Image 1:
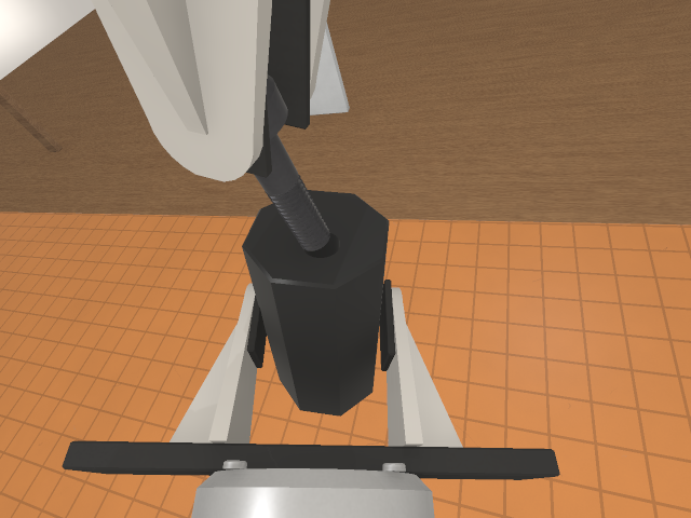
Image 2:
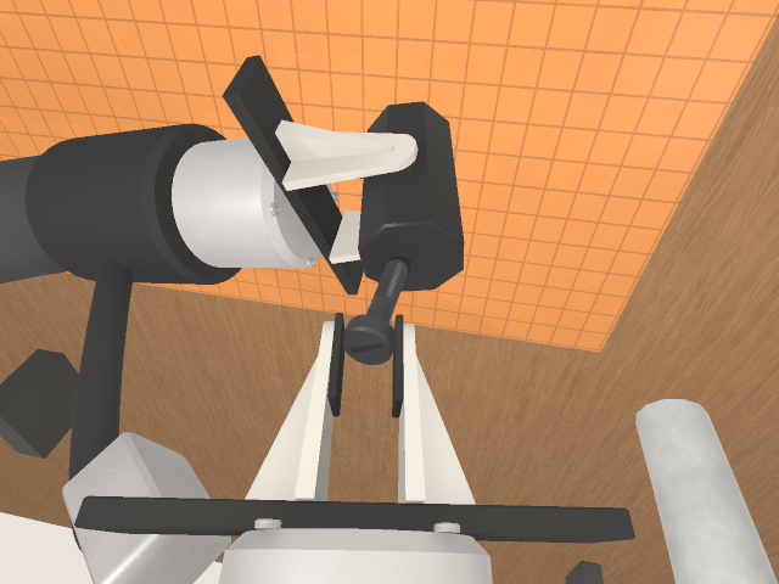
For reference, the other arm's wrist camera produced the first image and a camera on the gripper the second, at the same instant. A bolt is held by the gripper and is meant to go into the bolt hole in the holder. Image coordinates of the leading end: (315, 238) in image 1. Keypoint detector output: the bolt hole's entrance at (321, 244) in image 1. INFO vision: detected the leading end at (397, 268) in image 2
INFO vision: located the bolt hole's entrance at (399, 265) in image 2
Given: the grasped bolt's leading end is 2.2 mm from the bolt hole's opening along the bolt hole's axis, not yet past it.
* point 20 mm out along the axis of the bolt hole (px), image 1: (316, 176)
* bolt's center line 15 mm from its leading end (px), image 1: (290, 197)
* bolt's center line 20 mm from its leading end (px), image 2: (383, 304)
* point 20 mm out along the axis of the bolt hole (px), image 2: (399, 311)
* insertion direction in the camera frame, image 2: [0.01, -0.80, 0.60]
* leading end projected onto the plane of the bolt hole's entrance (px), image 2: (397, 263)
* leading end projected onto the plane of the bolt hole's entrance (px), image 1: (316, 245)
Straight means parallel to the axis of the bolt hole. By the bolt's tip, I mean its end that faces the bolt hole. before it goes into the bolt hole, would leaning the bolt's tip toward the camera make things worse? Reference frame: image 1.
no
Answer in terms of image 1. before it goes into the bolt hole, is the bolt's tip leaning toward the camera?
no
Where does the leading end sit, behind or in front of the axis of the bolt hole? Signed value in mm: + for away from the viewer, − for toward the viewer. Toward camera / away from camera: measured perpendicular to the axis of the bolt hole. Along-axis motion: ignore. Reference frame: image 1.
-0.2
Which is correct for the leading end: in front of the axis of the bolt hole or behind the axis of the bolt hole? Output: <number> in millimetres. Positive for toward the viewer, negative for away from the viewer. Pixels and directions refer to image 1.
0.2
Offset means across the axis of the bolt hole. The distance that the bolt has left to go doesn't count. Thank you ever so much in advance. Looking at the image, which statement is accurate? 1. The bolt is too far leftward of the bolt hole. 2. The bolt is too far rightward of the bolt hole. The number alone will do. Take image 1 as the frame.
1
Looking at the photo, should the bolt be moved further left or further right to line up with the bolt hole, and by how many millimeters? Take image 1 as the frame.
Further right, 1.3 mm
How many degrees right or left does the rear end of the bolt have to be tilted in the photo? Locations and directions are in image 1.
17° right.
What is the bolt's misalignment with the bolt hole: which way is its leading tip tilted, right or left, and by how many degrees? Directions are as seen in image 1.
Right, 17 degrees
